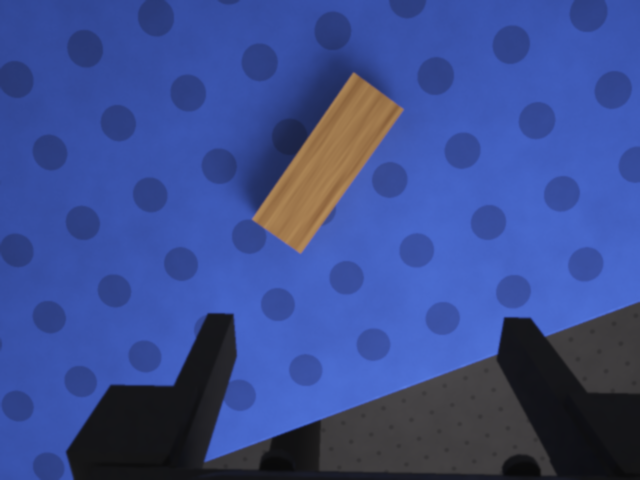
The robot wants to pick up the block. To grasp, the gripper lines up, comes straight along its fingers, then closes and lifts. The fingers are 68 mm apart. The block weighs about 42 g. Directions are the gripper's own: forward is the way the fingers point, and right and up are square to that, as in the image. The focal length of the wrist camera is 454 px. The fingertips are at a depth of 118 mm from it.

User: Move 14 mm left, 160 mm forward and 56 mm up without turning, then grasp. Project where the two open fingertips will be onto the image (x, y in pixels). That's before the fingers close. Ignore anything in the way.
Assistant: (261, 76) and (387, 76)

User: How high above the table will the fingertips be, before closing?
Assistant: 28 mm

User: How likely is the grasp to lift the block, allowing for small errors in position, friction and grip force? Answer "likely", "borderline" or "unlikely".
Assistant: unlikely

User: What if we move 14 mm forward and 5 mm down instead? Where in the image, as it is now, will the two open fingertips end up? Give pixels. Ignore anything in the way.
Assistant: (246, 319) and (479, 322)

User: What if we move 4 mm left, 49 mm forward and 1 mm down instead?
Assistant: (252, 259) and (441, 261)
